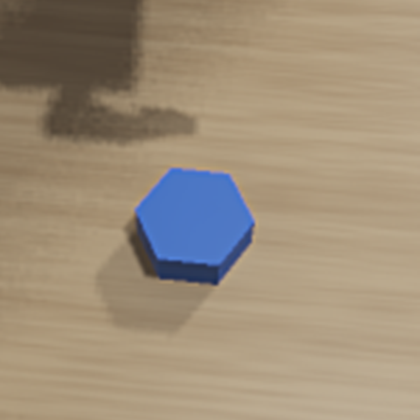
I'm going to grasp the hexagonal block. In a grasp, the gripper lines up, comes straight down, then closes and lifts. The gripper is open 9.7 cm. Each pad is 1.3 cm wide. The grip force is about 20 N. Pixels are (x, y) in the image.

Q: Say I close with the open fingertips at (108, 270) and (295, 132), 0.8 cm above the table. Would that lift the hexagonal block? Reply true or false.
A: true
